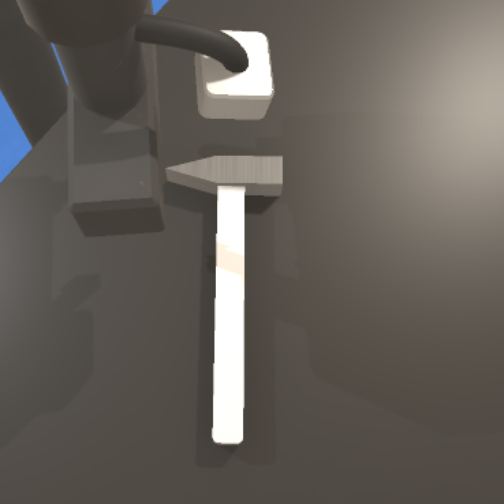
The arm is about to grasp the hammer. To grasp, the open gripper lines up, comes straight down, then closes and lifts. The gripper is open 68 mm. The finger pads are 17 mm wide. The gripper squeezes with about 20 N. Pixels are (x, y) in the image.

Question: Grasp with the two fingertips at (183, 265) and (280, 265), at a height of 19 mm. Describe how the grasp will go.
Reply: The fingers miss it, and close on air.
